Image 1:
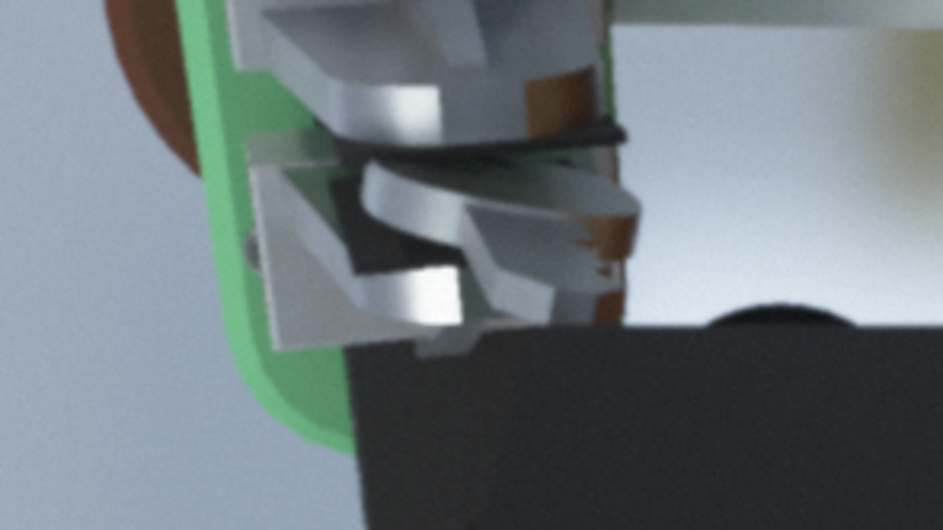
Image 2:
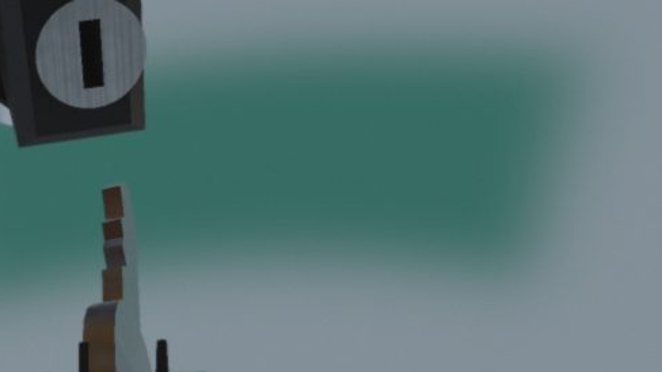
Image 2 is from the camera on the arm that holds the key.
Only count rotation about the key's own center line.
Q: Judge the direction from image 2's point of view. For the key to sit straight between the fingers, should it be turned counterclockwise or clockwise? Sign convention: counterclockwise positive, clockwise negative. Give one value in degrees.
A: -14.1
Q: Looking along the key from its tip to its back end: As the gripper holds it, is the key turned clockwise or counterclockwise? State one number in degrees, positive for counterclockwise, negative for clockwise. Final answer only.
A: -14.1
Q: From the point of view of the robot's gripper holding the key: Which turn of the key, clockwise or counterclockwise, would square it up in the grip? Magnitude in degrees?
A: Clockwise, 14.1 deg
